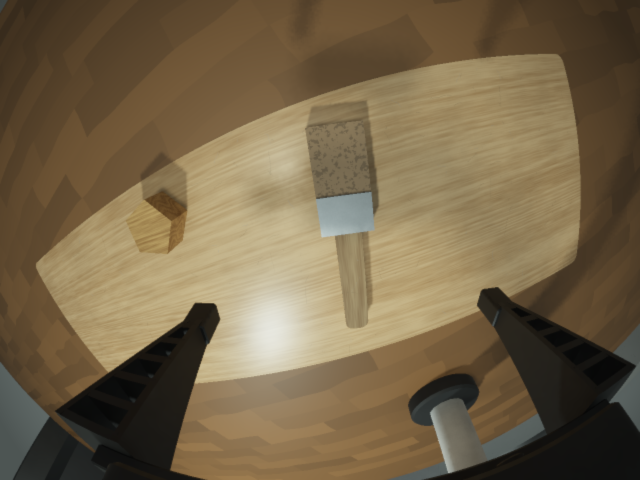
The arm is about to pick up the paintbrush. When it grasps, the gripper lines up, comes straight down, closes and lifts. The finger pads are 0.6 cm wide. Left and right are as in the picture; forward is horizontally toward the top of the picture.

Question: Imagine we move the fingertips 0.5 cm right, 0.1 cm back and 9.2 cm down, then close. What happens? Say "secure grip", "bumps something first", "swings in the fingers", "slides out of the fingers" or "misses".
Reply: secure grip
